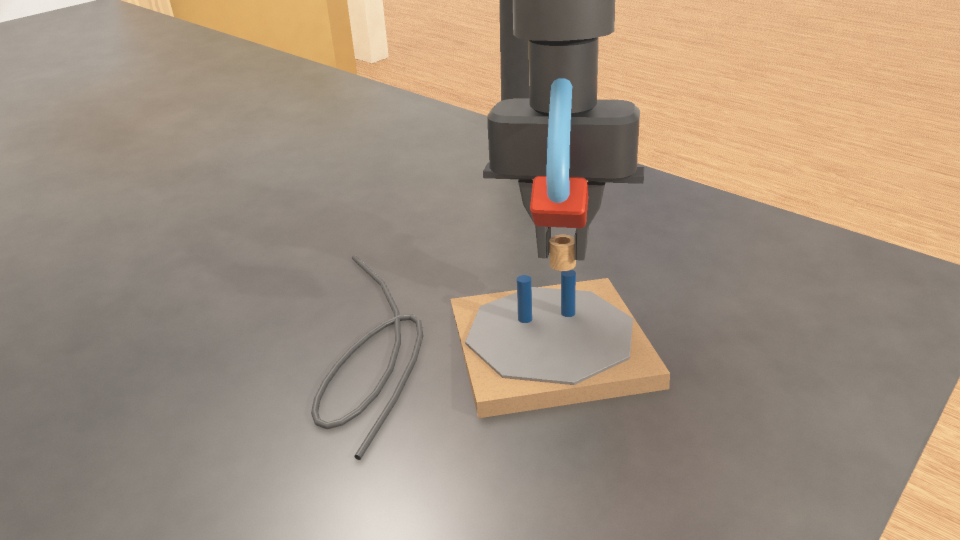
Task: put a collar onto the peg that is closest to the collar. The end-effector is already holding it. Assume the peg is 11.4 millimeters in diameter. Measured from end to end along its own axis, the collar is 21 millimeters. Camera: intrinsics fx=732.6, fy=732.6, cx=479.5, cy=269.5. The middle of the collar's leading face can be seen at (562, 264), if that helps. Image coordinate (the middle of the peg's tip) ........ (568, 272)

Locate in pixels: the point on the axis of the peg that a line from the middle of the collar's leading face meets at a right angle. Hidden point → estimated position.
(568, 264)
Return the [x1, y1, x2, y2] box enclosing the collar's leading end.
[549, 258, 575, 271]
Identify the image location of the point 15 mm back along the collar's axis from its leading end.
(562, 247)
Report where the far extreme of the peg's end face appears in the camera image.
(568, 269)
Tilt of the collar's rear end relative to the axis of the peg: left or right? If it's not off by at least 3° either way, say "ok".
ok
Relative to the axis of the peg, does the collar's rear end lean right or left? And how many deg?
0°
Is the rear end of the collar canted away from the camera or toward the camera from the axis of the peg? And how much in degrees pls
0°
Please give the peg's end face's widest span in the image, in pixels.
15
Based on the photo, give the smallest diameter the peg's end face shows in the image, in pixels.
7
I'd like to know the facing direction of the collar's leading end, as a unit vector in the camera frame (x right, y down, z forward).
[0.05, 0.87, 0.49]
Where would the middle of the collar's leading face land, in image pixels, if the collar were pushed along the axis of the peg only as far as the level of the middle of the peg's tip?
(562, 273)
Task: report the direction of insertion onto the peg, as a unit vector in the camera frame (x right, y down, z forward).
[0.05, 0.87, 0.49]
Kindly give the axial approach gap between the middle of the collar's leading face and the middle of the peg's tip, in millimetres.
7.8
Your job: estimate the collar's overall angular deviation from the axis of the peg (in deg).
0
